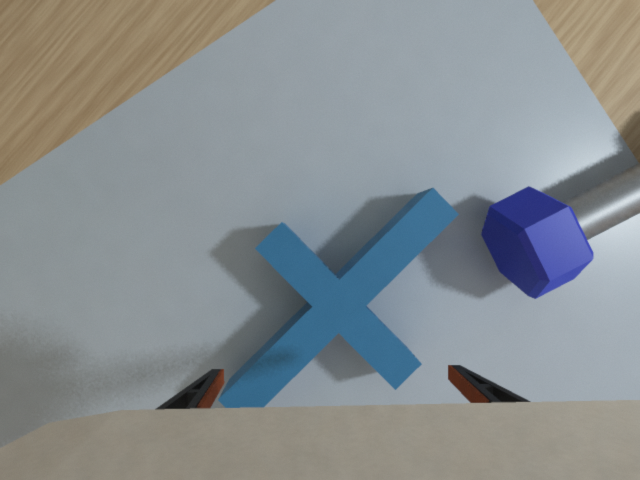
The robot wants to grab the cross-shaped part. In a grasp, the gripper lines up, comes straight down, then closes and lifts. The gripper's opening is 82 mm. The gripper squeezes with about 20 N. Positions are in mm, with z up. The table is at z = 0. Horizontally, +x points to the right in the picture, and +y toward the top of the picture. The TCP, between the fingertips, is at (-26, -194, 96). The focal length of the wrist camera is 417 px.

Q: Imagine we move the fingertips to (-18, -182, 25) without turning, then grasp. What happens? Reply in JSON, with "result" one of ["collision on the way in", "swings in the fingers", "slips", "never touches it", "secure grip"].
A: {"result": "secure grip"}

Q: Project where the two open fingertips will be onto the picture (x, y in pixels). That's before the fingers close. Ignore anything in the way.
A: (266, 308) and (418, 306)
